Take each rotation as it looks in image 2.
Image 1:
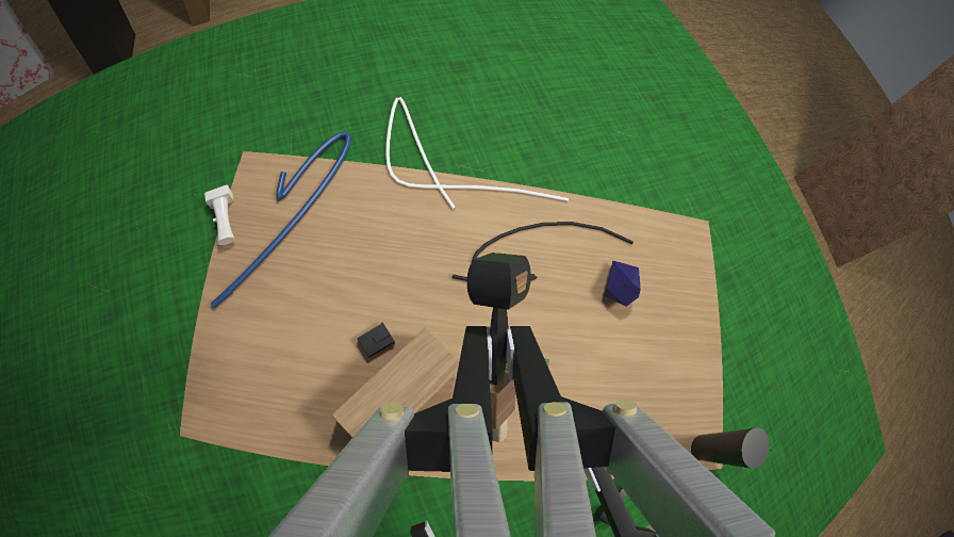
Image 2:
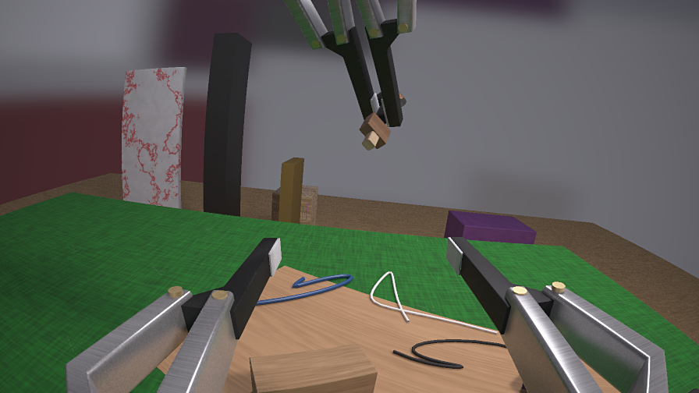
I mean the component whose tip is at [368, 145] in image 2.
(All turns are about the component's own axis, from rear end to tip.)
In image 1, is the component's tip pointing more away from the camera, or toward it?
away
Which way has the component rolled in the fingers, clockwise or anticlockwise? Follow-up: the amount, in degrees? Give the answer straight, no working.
28° anticlockwise
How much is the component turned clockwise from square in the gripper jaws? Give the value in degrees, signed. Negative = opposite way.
-28
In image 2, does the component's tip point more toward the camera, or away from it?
toward
